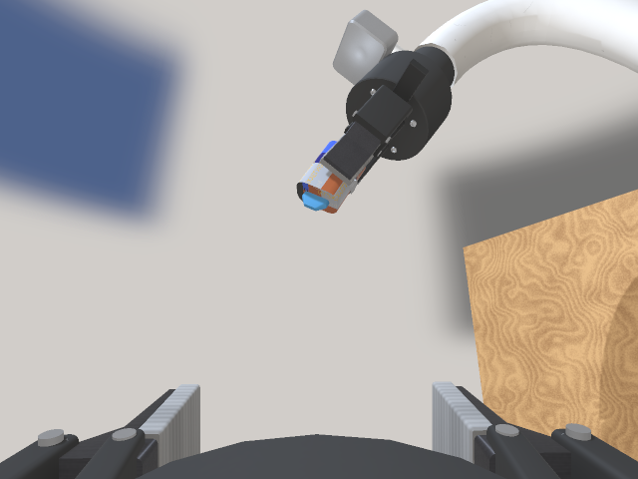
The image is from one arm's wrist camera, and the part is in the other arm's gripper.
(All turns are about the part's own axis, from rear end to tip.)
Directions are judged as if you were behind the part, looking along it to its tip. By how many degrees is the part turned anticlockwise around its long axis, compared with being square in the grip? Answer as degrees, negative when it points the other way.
-20

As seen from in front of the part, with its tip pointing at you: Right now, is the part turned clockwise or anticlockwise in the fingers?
anticlockwise

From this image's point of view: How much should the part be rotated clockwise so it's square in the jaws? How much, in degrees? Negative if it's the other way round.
20
